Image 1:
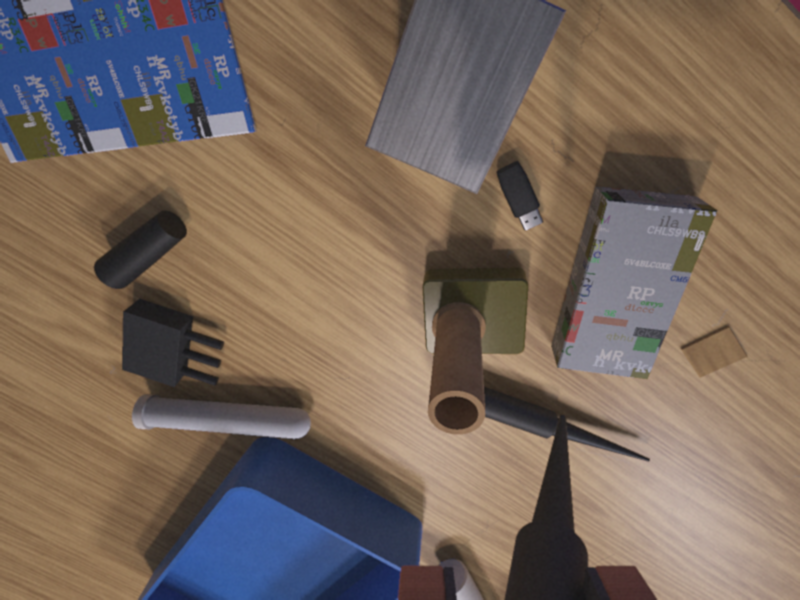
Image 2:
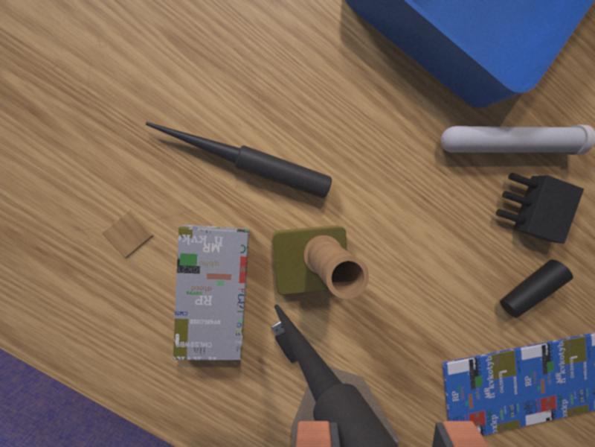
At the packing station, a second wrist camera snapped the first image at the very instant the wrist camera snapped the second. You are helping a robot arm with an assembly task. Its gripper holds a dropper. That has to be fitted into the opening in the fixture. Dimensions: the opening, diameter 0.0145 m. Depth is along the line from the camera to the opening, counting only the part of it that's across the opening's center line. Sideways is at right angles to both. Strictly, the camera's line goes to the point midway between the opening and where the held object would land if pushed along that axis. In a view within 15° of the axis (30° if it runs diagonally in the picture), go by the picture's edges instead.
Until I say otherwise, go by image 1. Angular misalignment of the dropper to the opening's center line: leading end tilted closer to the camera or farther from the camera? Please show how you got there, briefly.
If it were straight, the dropper would be seen about 43° from end-on
It's seen about 29° from end-on
Its back end leans 43 - 29 = 14° closer to the camera, so its leading end points farther from the camera
=> farther

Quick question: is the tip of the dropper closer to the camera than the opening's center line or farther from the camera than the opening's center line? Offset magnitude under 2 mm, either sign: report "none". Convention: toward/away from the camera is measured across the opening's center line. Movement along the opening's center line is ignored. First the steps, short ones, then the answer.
Image 1: leading end at (562,417), opening at (456,413)
Image 2: leading end at (276,306), opening at (347,277)
Let g be the gap along the axis, d the offset away from image 1's camera, and s the offset to the right in image 1
s ≈ 32.5 mm
In image 1 it looks -0.4 mm out along the axis: 0.67 g + 0.73 d - 0.11 s = -0.4
In image 2 it looks -13.0 mm out along the axis: 0.35 g - 0.76 d - 0.55 s = -13.0
Solving: g = 7.8 mm, d = -2.8 mm
=> closer

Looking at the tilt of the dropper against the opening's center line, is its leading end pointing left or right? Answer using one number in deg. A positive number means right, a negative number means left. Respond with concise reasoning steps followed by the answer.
Leading end at (562,417)
50 mm back along its center line: (551,537)
If it were straight, that would be at (605,585)
The difference has a component of 50.7 px left
At about 5.09 px/mm, that's 50.7 / 5.09 = 10.0 mm
Its back end leans asin(10.0 / 50) = 12° that way, so its leading end points right
=> 12

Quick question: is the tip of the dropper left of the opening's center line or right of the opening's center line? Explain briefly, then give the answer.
Leading end at (562,417), opening at (456,413)
Gap along the axis ≈ 7.9 mm
Pushed straight in, it lands at (558,400)
Its miss has a component of 102.9 px right
Scale that way ≈ 3.17 px/mm
Offset = 102.9 / 3.17 = 32.5 mm
=> right
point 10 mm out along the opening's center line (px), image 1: (455,435)
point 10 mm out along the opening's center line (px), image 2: (354,283)
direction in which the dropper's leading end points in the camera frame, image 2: [-0.35, -0.28, 0.89]
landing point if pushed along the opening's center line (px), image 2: (275,300)
